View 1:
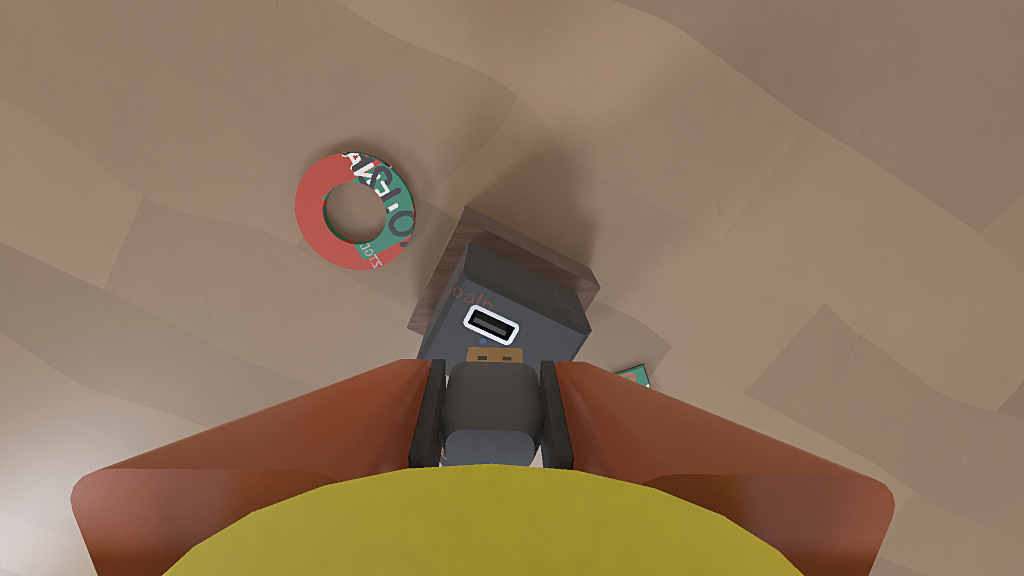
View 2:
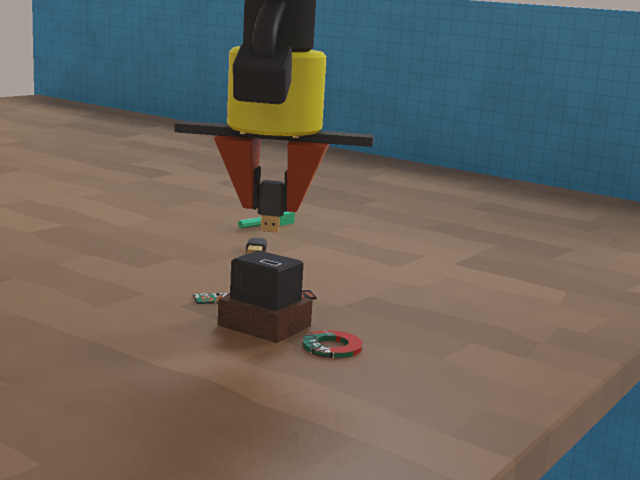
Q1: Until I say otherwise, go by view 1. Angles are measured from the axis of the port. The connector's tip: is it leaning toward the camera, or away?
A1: away
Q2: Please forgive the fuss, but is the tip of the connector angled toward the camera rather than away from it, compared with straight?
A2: No
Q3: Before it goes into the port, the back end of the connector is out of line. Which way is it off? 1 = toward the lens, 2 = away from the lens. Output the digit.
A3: 1
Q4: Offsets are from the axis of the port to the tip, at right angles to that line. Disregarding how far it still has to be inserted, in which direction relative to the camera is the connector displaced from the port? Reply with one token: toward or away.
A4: toward
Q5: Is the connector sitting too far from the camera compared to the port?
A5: No
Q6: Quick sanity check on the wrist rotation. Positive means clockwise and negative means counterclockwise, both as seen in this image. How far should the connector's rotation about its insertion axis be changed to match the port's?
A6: 26°
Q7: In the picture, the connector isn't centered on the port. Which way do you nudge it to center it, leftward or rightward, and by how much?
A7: Leftward, 1.2 mm
